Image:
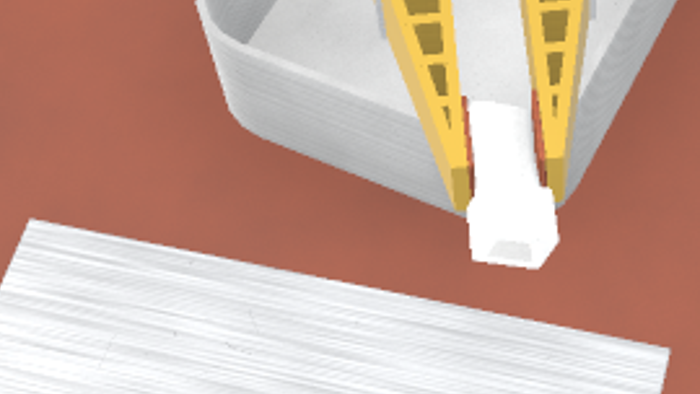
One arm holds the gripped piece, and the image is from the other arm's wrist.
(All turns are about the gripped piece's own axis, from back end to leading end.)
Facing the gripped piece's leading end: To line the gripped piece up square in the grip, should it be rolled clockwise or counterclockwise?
counterclockwise

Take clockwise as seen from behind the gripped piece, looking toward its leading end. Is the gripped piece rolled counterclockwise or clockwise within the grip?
counterclockwise

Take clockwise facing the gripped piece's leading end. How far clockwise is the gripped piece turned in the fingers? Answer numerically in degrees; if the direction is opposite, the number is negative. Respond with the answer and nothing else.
23.5

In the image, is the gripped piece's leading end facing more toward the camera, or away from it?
toward
